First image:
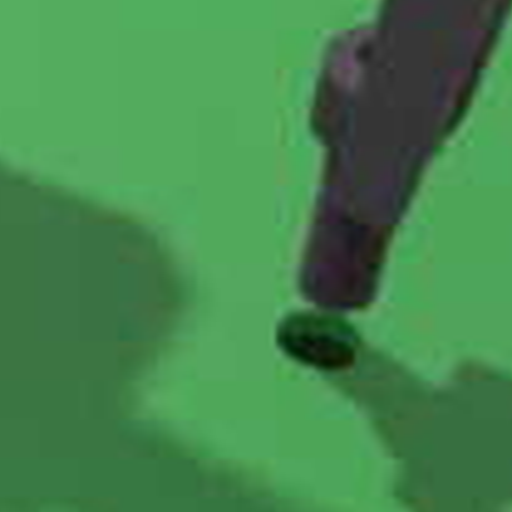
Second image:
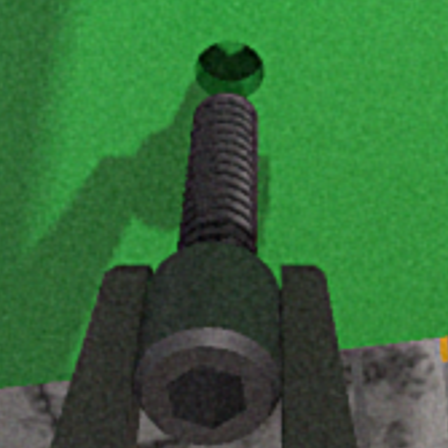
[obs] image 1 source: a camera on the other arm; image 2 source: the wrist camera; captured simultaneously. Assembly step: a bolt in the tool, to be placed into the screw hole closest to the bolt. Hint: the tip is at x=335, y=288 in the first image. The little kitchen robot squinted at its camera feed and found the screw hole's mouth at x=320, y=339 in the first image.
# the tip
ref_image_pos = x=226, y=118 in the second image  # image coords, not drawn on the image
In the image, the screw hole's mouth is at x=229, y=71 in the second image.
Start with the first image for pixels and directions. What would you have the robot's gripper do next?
It's lined up and straight, so slide it straight in.
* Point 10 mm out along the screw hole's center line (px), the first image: x=339, y=263
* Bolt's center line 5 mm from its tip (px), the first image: x=345, y=249
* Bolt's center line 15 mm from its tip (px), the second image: x=217, y=244
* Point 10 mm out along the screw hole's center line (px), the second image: x=225, y=138
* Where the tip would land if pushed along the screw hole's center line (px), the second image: x=229, y=72
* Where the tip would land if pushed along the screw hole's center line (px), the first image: x=322, y=340

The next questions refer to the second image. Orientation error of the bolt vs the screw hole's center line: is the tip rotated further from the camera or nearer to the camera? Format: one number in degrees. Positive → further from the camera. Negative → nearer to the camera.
0
